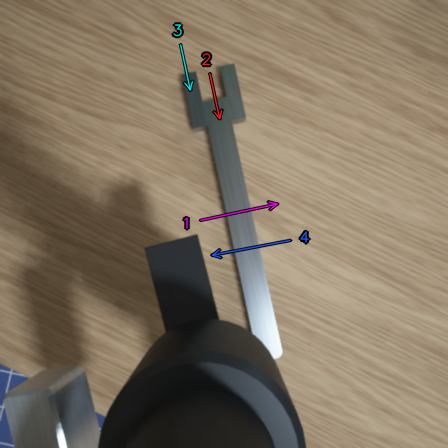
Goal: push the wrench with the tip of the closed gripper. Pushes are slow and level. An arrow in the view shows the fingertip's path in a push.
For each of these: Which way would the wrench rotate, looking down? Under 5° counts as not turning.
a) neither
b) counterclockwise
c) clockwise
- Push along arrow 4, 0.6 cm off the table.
c
